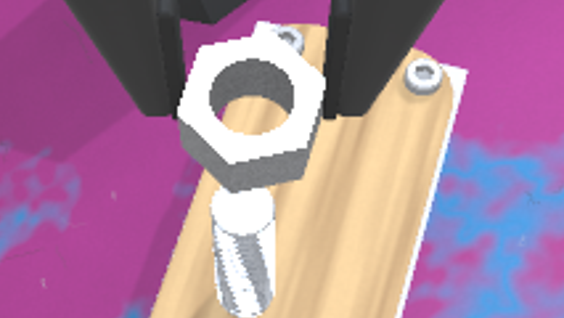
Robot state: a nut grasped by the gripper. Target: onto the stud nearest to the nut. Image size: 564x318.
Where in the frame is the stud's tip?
[242, 207]
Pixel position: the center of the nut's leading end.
[252, 132]
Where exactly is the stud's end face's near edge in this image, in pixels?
[243, 235]
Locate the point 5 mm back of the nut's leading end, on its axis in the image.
[252, 106]
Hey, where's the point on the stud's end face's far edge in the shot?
[242, 179]
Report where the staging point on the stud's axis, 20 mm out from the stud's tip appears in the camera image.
[239, 104]
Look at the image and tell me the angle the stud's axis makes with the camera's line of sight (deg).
31 deg
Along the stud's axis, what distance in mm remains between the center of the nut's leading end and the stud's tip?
17.6 mm
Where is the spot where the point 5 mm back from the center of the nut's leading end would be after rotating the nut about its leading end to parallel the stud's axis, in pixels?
[251, 102]
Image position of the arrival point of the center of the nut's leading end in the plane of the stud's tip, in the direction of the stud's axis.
[253, 220]
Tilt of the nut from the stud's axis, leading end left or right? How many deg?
0 deg
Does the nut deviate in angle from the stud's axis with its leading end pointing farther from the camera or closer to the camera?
Farther
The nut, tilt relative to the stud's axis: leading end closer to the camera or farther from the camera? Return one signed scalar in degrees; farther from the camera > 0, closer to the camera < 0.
+5
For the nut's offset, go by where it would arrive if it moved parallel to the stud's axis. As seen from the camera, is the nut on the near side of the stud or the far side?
near
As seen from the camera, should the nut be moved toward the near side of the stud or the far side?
far
